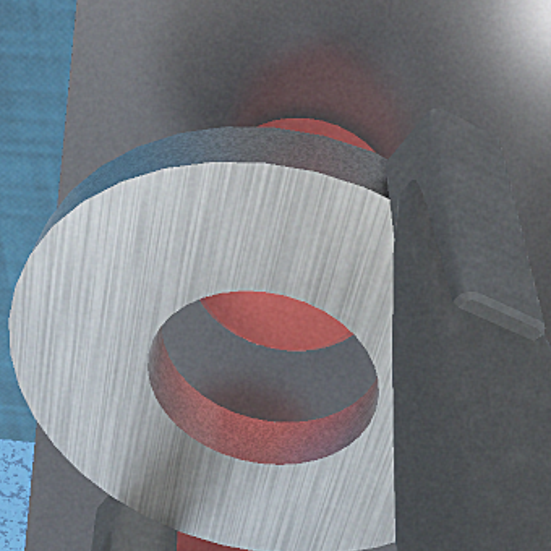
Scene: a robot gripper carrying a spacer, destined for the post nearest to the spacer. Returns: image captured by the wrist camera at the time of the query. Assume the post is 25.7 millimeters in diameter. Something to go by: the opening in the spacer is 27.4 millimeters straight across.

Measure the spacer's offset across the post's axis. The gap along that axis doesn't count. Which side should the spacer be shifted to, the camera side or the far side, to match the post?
The far side, 0.7 mm.
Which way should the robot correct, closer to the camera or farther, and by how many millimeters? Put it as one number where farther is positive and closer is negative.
+0.7 mm
